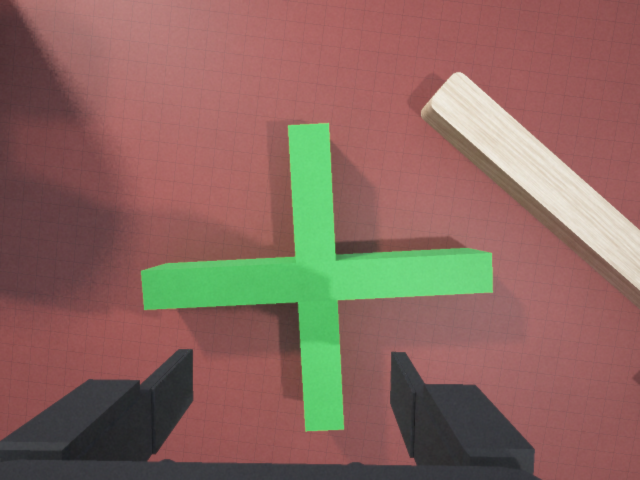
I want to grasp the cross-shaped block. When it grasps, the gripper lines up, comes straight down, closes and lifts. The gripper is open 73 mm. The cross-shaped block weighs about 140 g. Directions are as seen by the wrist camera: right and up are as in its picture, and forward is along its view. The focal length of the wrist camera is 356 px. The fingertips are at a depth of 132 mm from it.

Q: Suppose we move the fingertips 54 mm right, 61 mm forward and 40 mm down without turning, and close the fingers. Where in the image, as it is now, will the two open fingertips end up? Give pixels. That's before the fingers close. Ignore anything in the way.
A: (333, 404) and (468, 406)

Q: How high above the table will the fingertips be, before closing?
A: 11 mm

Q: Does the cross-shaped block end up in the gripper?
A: No.
